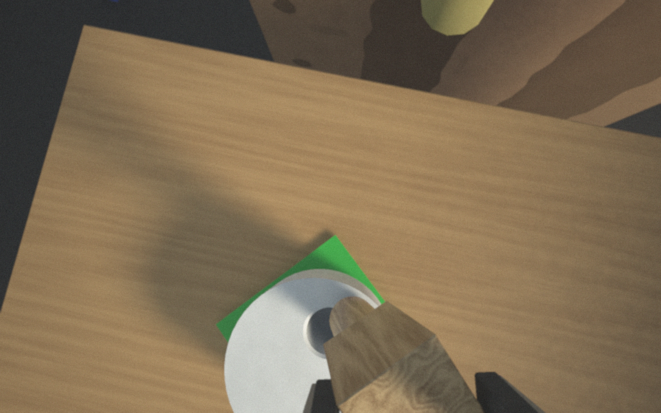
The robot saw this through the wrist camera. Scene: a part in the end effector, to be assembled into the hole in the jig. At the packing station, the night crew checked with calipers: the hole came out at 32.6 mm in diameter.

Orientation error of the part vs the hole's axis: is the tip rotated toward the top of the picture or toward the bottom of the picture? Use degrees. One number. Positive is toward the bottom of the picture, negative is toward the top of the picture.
1

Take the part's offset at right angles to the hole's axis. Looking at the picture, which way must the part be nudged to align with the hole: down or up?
Down

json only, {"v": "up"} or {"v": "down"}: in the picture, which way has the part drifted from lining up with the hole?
{"v": "up"}

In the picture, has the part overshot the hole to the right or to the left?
It has overshot to the right.

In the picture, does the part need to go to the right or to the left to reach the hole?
It needs to go to the left.
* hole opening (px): [329, 332]
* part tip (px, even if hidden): [352, 319]
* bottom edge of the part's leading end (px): [352, 339]
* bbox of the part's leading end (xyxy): [332, 298, 371, 339]
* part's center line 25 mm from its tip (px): [358, 328]
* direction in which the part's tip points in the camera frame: [-0.09, 0.10, 0.99]
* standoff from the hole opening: 3.0 mm
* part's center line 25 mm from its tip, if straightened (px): [352, 329]
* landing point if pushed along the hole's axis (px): [351, 317]
